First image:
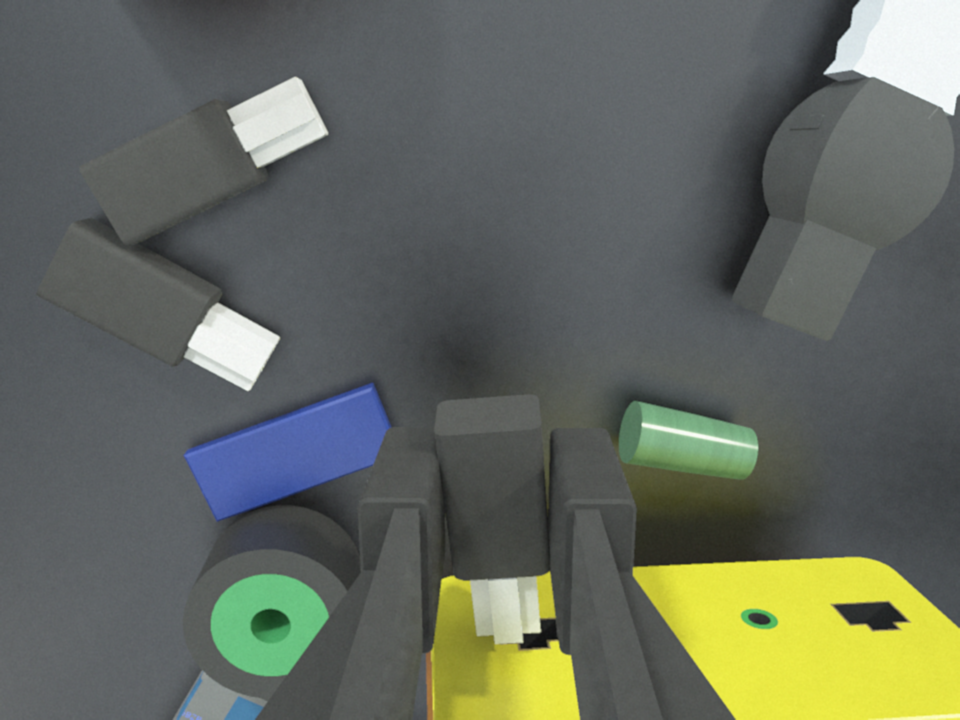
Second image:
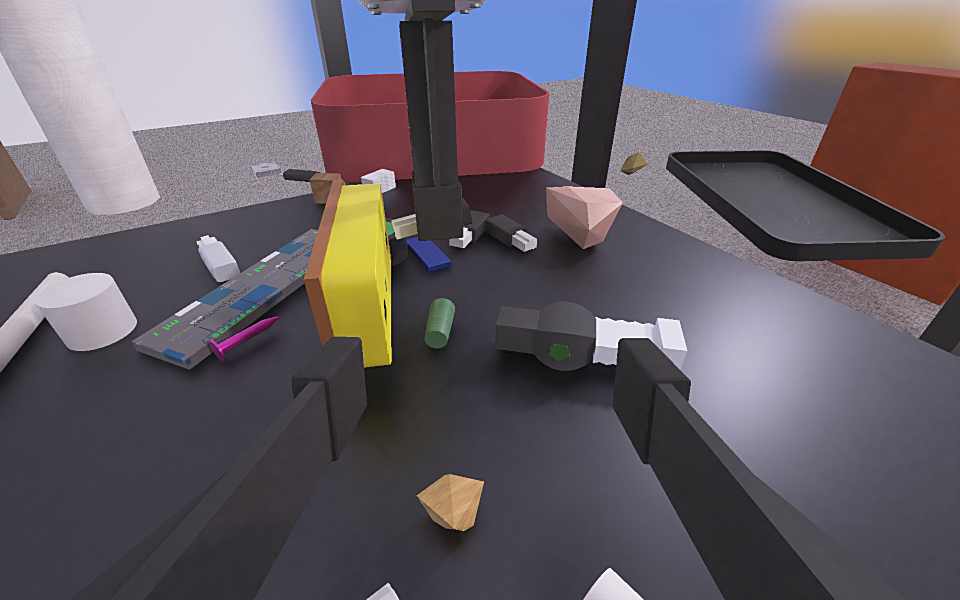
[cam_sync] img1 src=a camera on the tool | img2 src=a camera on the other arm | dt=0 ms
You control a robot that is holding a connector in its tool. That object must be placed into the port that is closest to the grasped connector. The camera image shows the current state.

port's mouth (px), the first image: (530, 630)
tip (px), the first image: (508, 621)
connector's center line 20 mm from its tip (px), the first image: (499, 535)
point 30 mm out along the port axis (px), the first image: (532, 487)
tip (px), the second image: (394, 230)
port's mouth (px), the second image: (386, 241)
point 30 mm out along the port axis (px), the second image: (438, 237)
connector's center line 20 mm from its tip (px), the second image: (427, 221)
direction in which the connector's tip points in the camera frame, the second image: [-0.95, 0.29, -0.12]
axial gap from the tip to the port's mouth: 4.8 mm
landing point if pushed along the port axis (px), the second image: (385, 231)
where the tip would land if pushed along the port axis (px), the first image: (508, 644)

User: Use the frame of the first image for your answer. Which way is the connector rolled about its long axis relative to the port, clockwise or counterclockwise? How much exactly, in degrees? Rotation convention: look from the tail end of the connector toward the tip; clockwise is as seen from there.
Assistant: 6° clockwise

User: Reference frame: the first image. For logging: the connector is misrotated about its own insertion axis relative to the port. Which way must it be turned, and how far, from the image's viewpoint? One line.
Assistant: counterclockwise 6 degrees

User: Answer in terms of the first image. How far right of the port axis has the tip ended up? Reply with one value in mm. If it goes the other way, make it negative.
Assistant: -4.2

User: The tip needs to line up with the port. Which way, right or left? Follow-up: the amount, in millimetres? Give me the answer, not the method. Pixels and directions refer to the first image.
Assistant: 4.2 mm right

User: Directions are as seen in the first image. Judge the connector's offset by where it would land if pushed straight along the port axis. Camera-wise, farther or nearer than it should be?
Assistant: Nearer

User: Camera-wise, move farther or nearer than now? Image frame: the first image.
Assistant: Farther

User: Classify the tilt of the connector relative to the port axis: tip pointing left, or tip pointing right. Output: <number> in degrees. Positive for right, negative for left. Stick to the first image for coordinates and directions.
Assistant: 4

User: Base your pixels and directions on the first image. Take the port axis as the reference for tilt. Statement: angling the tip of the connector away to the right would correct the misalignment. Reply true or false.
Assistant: false

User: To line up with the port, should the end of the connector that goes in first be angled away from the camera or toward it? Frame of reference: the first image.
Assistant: toward

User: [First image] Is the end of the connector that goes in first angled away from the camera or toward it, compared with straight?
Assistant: away
